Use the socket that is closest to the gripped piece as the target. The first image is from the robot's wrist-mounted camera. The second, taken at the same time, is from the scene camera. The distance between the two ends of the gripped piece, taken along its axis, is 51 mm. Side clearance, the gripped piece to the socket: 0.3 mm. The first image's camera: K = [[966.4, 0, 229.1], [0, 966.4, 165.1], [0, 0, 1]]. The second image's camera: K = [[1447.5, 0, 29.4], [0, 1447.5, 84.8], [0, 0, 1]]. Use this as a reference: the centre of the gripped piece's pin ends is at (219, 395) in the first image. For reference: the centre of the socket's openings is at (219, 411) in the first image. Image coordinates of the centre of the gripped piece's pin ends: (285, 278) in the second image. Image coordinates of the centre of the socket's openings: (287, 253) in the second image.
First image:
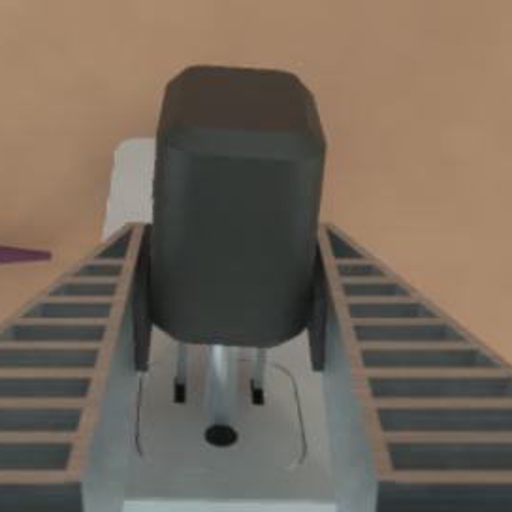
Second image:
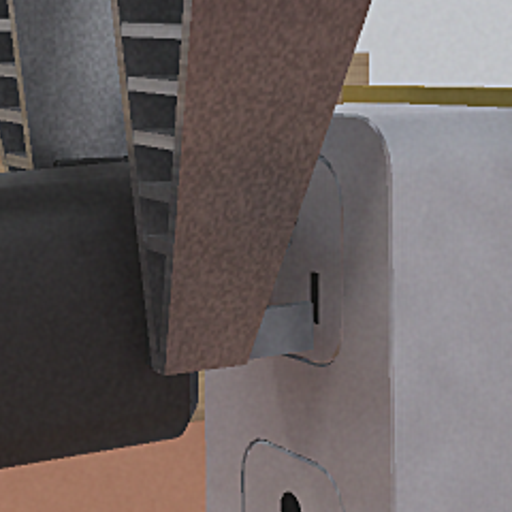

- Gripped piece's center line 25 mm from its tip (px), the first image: (229, 258)
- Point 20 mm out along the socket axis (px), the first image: (227, 304)
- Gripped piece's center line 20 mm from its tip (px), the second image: (154, 295)
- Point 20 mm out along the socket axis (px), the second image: (158, 263)
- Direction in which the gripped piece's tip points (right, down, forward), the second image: [0.92, -0.06, 0.38]
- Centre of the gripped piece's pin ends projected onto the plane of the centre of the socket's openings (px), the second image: (288, 277)
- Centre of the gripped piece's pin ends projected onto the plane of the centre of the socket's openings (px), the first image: (218, 397)

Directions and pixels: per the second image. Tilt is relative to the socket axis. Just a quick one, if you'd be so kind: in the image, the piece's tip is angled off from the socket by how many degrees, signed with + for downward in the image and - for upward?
-2°

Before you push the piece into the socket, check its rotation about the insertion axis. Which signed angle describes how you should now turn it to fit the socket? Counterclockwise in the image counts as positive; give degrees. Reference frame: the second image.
+3°

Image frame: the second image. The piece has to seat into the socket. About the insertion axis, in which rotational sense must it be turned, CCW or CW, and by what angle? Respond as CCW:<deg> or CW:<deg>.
CCW:3

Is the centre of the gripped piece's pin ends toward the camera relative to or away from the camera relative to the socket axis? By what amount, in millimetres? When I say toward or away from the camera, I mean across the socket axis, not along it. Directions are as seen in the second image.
Away, 1 mm
